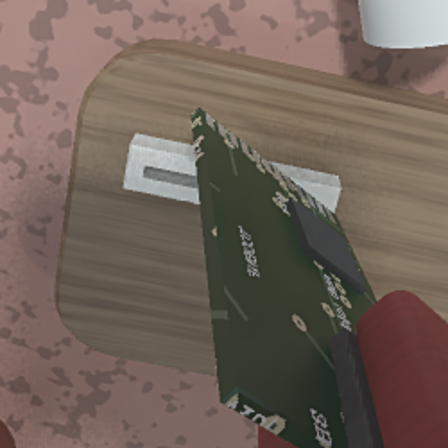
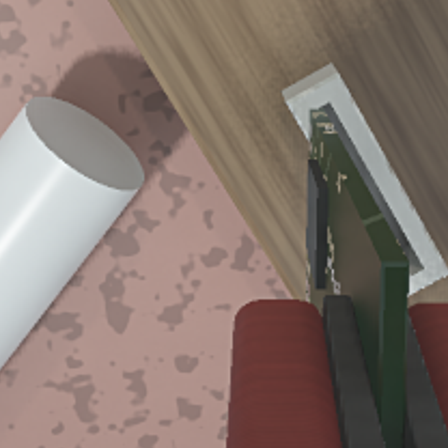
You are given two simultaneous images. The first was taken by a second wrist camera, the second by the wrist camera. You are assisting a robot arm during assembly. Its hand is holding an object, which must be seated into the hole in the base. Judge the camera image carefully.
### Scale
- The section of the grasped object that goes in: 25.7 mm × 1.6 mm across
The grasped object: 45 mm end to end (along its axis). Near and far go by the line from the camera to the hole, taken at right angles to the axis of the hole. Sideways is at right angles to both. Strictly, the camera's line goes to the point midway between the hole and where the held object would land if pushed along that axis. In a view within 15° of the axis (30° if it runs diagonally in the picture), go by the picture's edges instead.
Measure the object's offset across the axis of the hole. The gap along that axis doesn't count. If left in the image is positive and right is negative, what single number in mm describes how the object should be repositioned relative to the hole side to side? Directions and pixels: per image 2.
-7.6 mm
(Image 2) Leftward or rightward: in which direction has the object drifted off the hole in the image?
Leftward
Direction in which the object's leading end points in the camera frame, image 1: [-0.13, -0.35, 0.93]
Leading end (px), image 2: x=314, y=217
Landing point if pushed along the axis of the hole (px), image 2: x=306, y=196
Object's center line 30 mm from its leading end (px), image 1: x=318, y=325
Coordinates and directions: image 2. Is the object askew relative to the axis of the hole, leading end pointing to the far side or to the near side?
Far side
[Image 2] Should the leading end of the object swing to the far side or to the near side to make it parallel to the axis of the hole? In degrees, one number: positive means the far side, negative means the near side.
-9.4
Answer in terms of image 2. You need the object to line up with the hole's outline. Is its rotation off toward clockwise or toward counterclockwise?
It's off toward clockwise.
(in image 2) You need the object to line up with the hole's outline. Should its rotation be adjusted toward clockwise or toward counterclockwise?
It should be adjusted toward counterclockwise.
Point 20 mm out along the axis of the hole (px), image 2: x=421, y=282
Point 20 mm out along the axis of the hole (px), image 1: x=221, y=271
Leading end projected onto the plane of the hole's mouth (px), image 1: x=266, y=150
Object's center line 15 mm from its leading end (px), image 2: x=328, y=270
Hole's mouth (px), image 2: x=371, y=191
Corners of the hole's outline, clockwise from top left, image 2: x=315, y=109, x=329, y=101, x=424, y=268, x=410, y=276
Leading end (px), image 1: x=266, y=167
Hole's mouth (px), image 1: x=231, y=189
